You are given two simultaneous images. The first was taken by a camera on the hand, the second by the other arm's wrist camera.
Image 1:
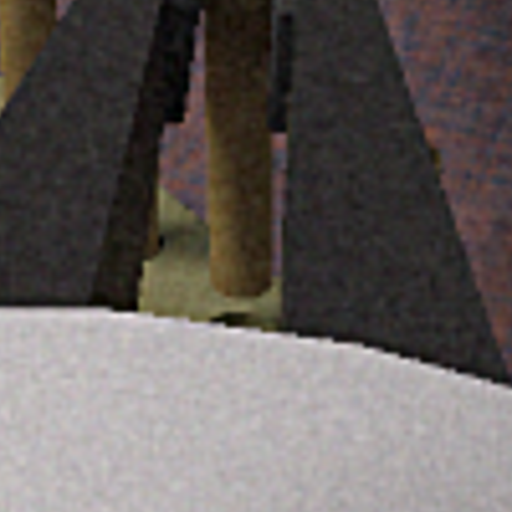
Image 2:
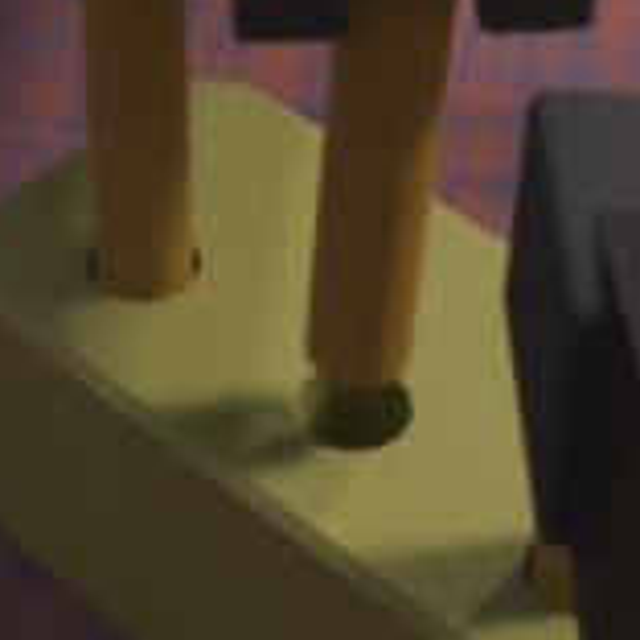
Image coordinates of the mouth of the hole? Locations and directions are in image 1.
(240, 336)

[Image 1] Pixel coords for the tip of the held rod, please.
(242, 278)

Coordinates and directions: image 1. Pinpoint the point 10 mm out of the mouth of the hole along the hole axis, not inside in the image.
(244, 258)

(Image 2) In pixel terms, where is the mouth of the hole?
(352, 407)

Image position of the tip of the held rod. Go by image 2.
(357, 349)

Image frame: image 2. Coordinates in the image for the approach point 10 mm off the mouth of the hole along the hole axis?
(356, 292)

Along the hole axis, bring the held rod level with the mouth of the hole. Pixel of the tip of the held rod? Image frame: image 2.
(355, 422)

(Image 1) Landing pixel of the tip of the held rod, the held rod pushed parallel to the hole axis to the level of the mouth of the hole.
(240, 327)

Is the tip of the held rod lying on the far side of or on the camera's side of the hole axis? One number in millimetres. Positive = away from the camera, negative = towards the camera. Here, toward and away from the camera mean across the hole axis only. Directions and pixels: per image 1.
1.2

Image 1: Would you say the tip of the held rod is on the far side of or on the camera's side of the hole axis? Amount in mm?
Far side, 1.2 mm

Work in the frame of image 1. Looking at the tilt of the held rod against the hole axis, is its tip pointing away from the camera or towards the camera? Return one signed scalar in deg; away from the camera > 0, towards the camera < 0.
-0.3

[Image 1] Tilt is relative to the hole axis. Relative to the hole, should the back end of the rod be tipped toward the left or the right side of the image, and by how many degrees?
Toward the right side, 3.0 degrees

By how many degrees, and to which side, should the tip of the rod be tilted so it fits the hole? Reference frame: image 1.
3.0° to the left
